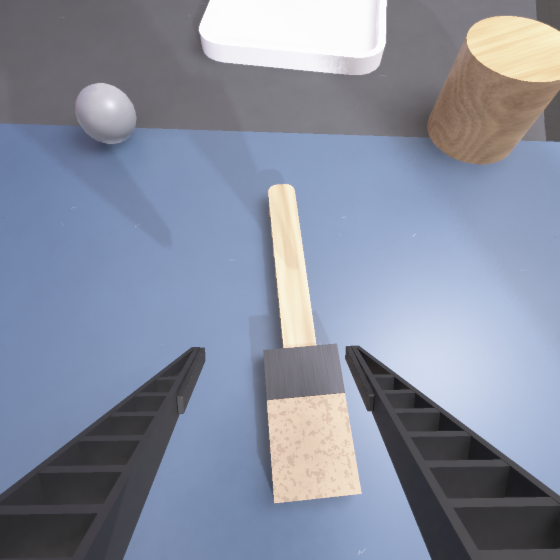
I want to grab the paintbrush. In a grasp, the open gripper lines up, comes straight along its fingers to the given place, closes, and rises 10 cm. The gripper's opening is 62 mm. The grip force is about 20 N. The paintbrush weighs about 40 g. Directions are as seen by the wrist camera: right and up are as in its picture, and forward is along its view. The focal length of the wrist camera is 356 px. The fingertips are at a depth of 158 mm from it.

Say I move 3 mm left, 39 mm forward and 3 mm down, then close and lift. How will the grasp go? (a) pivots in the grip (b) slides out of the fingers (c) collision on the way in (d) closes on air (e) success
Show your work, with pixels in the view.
Open fingertips: (214, 343) and (326, 342)
Their height above the table: 10 mm
Way in: a finger hits the paintbrush at (331, 352).
Answer: c

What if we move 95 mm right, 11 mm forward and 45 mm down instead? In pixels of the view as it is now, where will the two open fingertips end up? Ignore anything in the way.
(410, 442) and (540, 441)
